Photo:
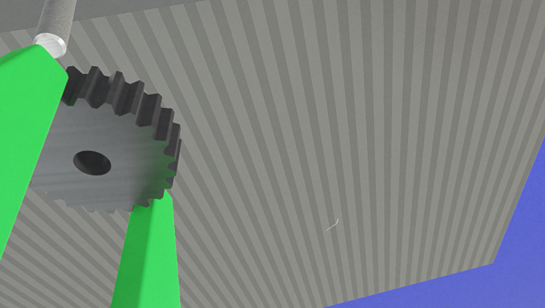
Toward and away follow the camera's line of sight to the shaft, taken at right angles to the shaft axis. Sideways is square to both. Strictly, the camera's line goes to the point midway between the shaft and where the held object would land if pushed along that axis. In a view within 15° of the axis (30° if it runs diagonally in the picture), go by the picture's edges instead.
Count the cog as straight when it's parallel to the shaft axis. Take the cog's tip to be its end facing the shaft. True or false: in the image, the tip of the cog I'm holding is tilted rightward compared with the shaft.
True

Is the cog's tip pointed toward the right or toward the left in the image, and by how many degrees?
Toward the right, 9°

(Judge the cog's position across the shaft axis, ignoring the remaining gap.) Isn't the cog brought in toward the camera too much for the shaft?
No

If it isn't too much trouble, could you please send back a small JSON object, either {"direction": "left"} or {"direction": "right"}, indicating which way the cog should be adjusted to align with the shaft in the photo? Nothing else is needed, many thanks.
{"direction": "left"}

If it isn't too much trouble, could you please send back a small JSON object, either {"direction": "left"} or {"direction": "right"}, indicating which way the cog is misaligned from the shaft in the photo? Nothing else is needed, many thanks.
{"direction": "right"}

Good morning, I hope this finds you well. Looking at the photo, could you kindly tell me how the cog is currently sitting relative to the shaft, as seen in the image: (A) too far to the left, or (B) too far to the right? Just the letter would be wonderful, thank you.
B
